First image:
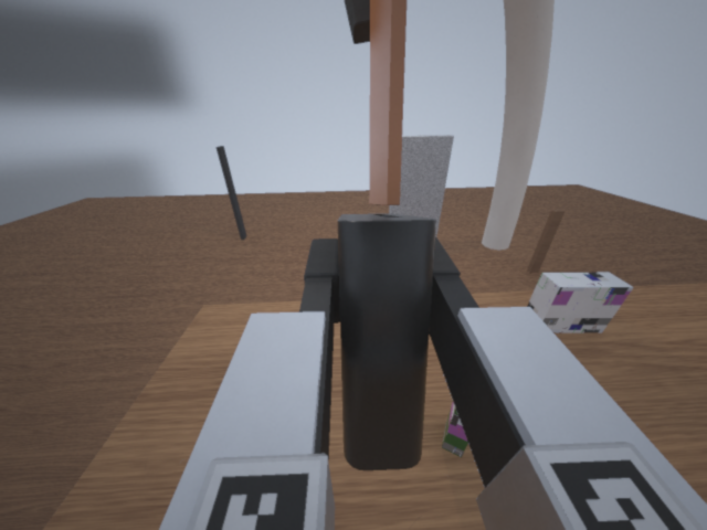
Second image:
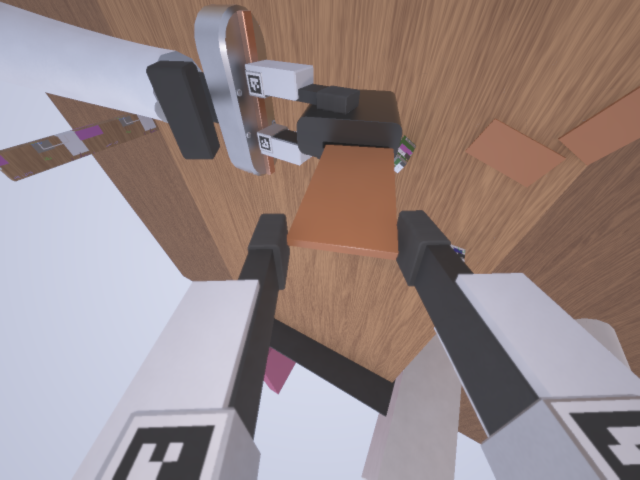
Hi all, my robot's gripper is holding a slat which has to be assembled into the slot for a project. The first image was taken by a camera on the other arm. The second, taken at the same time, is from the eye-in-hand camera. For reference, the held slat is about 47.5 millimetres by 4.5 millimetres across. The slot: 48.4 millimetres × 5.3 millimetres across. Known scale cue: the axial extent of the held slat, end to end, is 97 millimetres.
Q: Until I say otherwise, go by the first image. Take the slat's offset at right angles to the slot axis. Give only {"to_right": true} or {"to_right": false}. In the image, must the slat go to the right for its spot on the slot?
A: {"to_right": true}
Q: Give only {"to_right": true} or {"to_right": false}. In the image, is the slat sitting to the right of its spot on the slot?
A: {"to_right": false}
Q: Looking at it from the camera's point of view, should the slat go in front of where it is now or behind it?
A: front
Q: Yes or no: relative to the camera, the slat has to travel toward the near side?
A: Yes
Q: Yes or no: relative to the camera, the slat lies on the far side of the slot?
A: Yes
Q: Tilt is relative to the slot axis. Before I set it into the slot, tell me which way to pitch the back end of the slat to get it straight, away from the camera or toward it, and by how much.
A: Away from the camera by 2°
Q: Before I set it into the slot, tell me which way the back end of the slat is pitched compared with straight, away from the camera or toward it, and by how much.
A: Toward the camera by 2°
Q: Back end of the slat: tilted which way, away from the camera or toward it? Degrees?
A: Toward the camera, 2°
